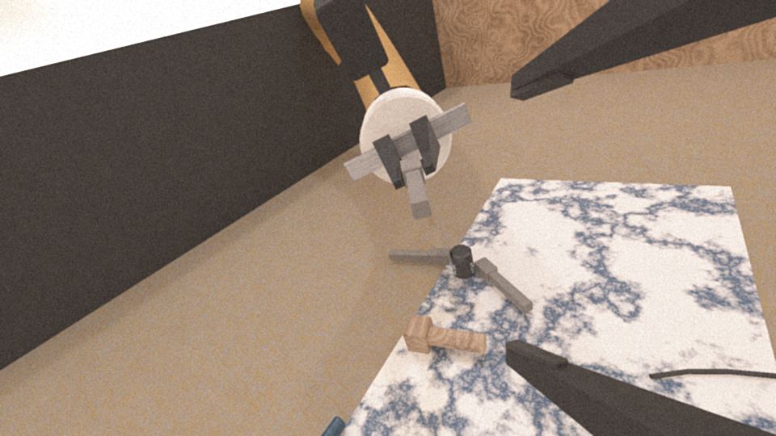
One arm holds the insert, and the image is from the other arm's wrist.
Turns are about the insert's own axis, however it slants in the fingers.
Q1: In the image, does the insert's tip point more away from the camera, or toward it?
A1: toward
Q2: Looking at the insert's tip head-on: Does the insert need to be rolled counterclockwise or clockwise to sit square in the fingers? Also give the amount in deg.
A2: counterclockwise, 12°
